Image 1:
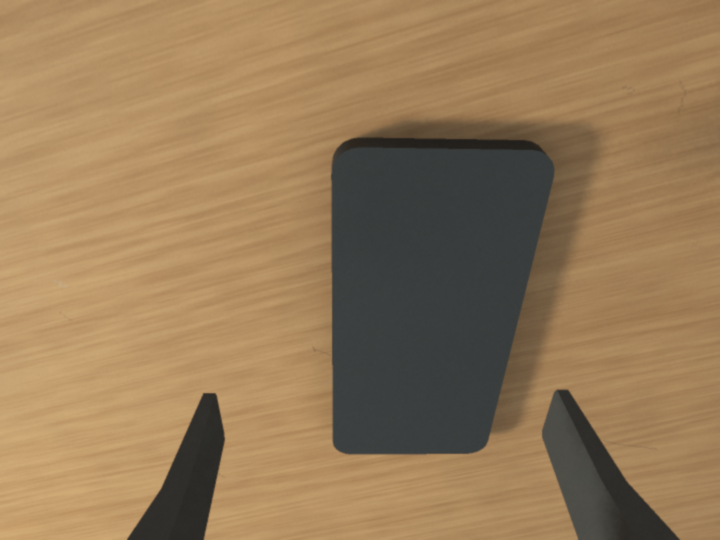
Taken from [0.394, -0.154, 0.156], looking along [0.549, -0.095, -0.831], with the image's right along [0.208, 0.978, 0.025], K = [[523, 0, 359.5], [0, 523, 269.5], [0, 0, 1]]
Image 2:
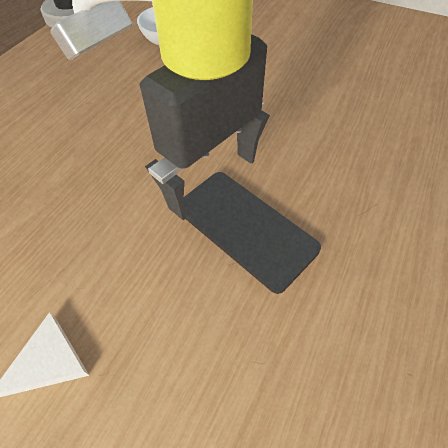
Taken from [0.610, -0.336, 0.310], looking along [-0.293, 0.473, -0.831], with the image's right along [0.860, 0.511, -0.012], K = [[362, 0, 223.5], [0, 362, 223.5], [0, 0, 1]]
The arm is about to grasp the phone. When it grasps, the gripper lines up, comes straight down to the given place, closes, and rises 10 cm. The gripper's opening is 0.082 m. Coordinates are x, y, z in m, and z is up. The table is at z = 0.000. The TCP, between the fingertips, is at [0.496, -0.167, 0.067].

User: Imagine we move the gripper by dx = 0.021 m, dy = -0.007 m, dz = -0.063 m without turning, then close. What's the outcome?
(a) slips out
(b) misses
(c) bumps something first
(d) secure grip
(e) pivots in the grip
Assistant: c

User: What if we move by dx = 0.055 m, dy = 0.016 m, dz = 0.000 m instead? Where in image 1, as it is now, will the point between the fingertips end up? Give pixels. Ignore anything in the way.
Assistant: [470, 523]

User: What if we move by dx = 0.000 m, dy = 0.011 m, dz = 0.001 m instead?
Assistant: [430, 408]

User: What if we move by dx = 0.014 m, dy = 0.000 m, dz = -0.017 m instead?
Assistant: [390, 399]

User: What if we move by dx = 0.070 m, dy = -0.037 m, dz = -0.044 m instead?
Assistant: [318, 457]

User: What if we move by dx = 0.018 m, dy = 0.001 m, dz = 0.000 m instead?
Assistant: [401, 457]

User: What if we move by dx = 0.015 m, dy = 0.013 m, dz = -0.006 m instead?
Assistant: [440, 423]

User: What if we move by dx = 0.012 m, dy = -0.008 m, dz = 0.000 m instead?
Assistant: [365, 447]
